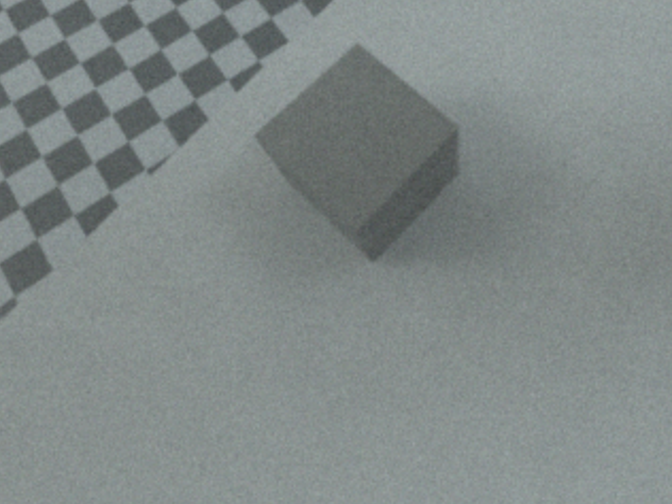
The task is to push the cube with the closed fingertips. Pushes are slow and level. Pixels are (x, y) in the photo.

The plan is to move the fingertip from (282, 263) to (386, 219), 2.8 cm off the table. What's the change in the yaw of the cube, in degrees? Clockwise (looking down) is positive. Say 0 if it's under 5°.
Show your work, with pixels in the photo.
In the photo, it goes mostly right.
The center of mass is at (365, 156).
The push's line passes below the center of mass.
Pushing right, below the center of mass, turns it counterclockwise.
Answer: -39
